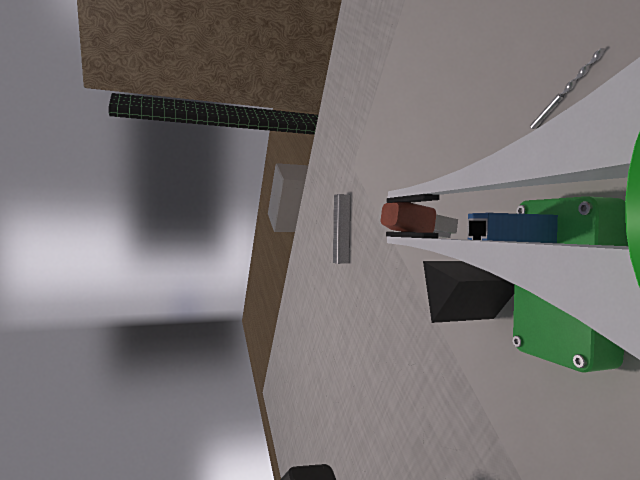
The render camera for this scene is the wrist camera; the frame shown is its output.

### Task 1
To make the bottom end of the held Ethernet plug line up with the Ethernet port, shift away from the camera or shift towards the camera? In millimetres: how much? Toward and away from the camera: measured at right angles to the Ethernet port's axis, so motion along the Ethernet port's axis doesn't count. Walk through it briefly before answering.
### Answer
Tip at [448, 226], Ethernet port at [477, 228]
Gap along the axis ≈ 13.2 mm
Pushed straight in, it lands at [471, 226]
Its miss has a component of 5.7 px away from the camera
Scale that way ≈ 1.37 px/mm
Offset = 5.7 / 1.37 = 4.2 mm
Answer: 4.2 mm towards
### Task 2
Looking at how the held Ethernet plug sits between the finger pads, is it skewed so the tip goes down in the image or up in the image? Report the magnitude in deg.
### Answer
7° down
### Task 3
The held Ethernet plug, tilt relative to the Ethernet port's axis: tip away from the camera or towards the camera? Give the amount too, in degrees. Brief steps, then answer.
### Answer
If it were straight, the held Ethernet plug would be seen about 55° from end-on
It's seen about 43° from end-on
Its rear end leans 55 - 43 = 12° towards the camera, so its tip points away from the camera
Answer: 12° away
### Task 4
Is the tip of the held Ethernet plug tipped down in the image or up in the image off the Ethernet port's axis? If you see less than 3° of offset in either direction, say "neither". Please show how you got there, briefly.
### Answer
Tip at [448, 226]
30 mm back along its center line: [399, 216]
If it were straight, that would be at [390, 225]
The difference has a component of 8.9 px up in the image
At about 2.3 px/mm, that's 8.9 / 2.3 = 3.9 mm
Its rear end leans asin(3.9 / 30) = 7° that way, so its tip points down in the image
Answer: Down
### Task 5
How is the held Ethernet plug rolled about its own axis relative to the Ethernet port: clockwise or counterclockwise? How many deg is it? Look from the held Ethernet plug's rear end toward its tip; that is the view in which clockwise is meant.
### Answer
0°
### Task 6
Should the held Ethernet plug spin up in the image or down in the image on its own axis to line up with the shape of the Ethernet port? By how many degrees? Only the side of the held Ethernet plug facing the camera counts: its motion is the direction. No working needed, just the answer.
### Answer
0°
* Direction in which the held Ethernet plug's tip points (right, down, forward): [0.83, 0.12, 0.54]
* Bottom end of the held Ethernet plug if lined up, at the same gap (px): [453, 227]
